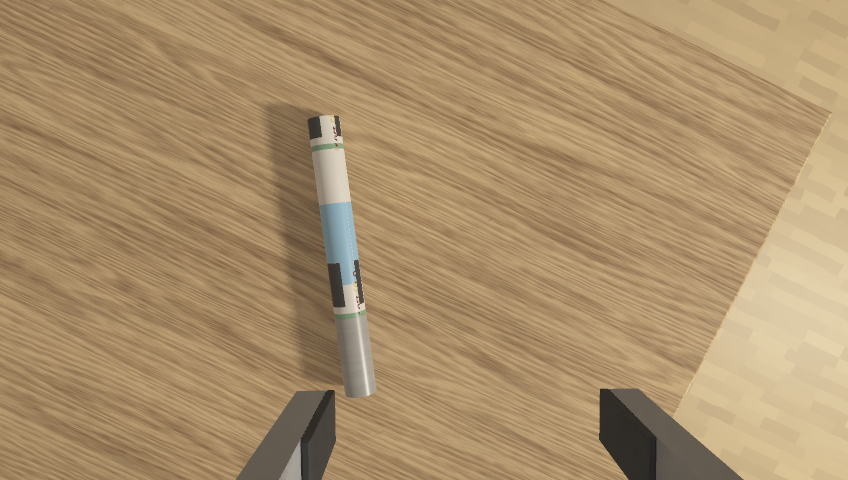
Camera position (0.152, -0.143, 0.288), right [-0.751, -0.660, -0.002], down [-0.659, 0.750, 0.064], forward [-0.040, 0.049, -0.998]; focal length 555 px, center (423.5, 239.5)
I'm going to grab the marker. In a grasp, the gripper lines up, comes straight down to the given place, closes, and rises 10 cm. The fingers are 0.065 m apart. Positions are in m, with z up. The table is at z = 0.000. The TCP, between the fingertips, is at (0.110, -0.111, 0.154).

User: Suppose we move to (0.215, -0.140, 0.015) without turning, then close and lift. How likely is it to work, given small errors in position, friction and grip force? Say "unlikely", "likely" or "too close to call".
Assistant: unlikely
